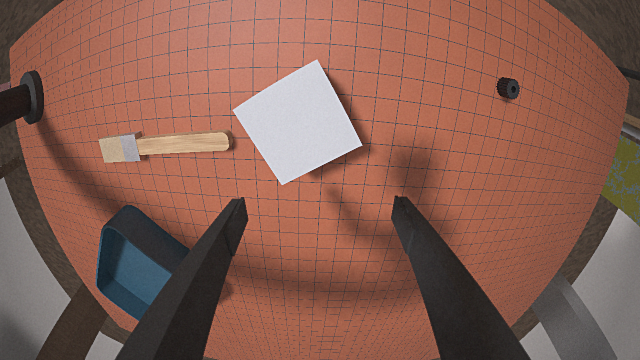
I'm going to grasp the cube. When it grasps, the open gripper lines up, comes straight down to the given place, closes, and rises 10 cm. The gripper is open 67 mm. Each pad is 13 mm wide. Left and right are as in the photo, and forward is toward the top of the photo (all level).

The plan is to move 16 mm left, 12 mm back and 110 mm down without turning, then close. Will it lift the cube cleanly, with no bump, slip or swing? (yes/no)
no
